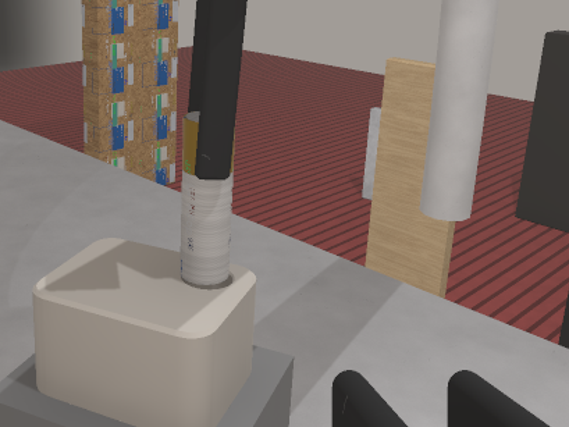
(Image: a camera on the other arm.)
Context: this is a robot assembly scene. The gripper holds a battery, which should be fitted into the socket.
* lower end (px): (204, 274)
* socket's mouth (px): (207, 276)
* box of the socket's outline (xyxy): [182, 265, 232, 288]
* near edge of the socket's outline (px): (207, 288)
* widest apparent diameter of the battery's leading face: 49 px
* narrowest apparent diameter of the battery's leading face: 22 px
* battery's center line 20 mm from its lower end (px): (205, 231)
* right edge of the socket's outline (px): (232, 277)
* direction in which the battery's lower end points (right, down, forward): [-0.01, 0.96, 0.30]
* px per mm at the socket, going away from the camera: 1.1
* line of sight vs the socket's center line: 63°
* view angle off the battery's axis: 63°
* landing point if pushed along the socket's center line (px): (204, 276)
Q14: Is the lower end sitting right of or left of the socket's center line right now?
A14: left
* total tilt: 0°
